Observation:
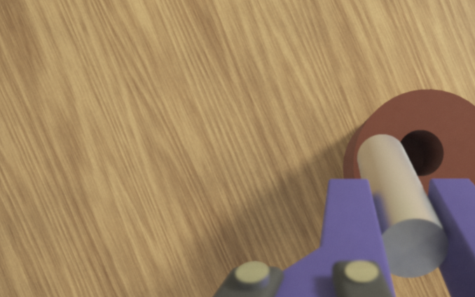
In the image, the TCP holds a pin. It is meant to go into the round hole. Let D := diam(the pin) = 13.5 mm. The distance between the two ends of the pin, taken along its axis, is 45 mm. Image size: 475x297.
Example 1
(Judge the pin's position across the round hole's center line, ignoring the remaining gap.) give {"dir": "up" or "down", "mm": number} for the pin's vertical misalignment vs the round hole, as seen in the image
{"dir": "down", "mm": 1.6}
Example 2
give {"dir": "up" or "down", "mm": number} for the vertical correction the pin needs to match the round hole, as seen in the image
{"dir": "up", "mm": 1.6}
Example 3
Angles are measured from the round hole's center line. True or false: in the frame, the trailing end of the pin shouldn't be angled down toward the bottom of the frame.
True
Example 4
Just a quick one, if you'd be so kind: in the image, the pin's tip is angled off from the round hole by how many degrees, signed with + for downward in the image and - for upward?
-26°
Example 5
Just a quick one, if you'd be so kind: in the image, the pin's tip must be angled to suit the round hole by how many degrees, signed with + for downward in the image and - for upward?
+26°
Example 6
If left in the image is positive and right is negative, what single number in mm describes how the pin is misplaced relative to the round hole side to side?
+13.6 mm
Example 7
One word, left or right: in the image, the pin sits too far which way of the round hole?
left
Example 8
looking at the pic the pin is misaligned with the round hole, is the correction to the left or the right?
to the right
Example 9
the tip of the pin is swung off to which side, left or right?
right
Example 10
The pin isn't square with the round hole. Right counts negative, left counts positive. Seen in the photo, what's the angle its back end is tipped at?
2°
